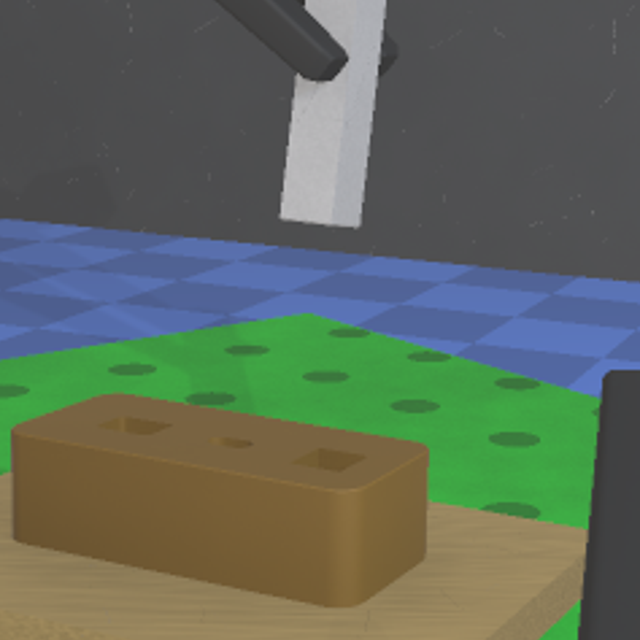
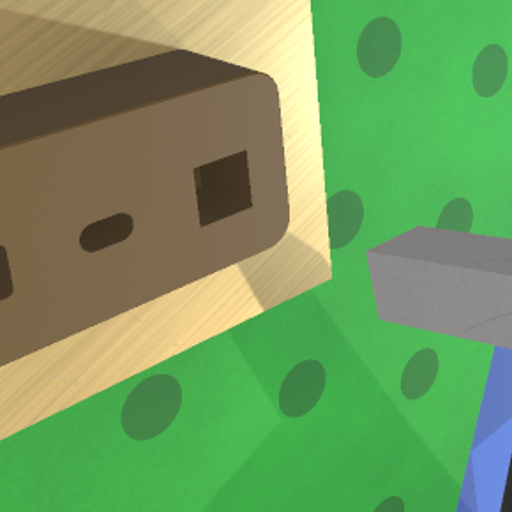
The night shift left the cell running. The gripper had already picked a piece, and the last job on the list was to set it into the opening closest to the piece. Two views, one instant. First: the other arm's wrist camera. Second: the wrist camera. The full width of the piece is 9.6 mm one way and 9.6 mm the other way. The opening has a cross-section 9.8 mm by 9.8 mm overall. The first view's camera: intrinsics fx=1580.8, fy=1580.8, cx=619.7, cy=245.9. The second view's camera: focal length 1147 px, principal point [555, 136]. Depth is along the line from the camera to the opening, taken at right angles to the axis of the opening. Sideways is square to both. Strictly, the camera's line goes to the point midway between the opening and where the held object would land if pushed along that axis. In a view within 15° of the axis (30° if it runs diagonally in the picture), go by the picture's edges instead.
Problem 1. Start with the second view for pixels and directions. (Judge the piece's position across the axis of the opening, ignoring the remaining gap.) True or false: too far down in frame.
True
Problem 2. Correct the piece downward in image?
No
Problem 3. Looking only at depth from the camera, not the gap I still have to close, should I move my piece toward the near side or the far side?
Toward the far side.
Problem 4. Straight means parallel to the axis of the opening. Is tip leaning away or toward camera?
away
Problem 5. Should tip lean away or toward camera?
toward
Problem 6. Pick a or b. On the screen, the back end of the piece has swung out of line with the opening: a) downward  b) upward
b
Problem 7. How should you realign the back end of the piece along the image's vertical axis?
Tilt it down
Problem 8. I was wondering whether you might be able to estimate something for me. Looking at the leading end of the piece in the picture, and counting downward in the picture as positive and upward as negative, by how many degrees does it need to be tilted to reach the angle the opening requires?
-8°
